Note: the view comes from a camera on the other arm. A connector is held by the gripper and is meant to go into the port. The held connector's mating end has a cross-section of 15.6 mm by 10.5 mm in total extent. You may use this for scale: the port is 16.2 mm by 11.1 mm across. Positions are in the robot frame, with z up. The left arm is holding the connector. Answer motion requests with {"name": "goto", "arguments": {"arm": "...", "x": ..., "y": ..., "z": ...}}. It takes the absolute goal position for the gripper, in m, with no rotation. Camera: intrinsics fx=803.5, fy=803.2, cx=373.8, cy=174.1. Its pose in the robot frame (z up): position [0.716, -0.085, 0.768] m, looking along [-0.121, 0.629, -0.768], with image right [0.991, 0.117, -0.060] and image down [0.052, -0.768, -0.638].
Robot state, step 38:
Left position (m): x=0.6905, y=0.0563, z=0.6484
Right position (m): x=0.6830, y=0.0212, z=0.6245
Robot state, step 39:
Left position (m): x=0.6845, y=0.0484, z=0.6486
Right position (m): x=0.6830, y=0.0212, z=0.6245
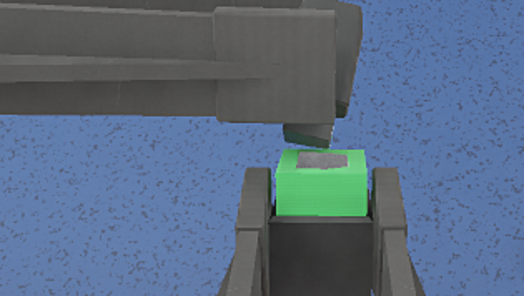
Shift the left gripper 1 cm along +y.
{"name": "goto", "arguments": {"arm": "left", "x": 0.6845, "y": 0.0584, "z": 0.6486}}
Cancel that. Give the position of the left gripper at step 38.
x=0.6905, y=0.0563, z=0.6484
